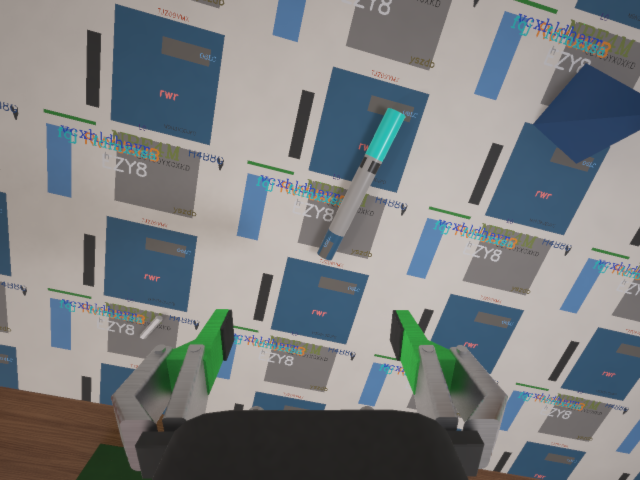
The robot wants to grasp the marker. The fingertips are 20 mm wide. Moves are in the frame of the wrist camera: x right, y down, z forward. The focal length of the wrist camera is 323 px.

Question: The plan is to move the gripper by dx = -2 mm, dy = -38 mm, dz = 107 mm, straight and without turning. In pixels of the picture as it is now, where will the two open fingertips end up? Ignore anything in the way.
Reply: (263, 250) and (362, 250)

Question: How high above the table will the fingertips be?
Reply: 26 mm

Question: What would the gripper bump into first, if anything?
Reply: Nothing

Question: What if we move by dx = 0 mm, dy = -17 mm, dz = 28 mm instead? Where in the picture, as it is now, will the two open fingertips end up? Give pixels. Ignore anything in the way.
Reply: (244, 286) and (380, 286)

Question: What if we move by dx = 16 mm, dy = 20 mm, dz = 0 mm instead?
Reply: (262, 361) and (419, 361)
